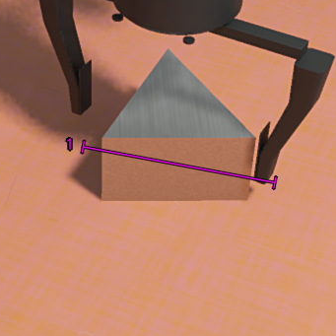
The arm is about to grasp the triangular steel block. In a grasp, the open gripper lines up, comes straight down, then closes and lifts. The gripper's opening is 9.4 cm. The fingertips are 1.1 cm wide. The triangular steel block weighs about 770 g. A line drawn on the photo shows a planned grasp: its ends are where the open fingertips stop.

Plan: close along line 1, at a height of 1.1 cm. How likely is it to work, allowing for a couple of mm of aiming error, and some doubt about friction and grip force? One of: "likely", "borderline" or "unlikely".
likely
